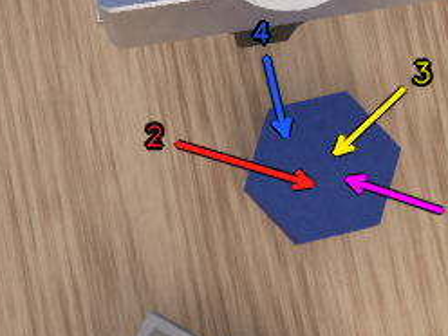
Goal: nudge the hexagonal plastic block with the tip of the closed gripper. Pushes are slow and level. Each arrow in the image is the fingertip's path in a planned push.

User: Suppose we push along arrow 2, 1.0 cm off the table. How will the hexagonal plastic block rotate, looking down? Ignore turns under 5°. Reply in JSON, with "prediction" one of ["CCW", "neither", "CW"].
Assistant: {"prediction": "CCW"}
